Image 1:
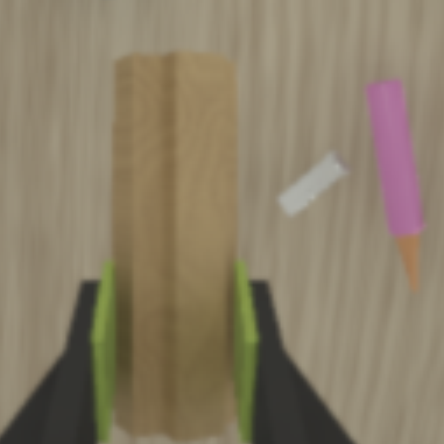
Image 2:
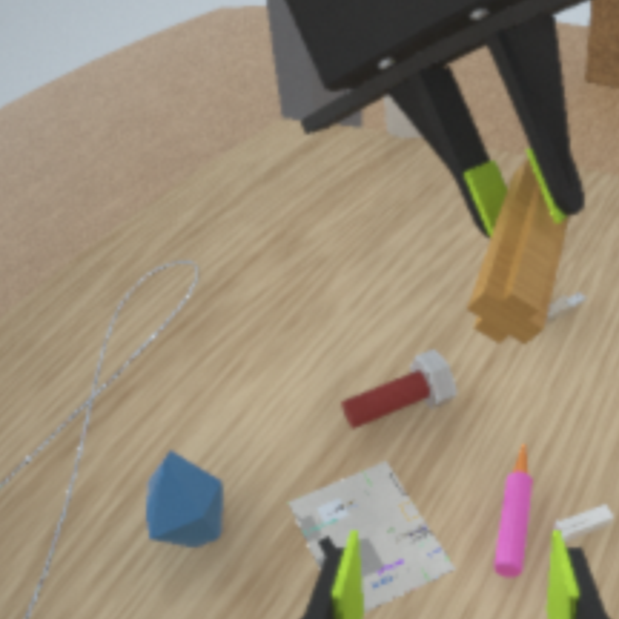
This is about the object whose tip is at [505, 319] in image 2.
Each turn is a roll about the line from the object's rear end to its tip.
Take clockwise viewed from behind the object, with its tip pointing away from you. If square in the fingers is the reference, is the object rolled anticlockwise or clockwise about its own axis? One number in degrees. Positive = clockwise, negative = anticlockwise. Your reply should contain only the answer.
26
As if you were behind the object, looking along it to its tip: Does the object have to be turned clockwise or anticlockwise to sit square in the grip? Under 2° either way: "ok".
Anticlockwise
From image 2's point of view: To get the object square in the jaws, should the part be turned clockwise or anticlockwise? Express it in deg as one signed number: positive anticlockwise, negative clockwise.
-26
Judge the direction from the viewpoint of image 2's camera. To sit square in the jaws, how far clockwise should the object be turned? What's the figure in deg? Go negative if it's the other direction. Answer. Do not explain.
26
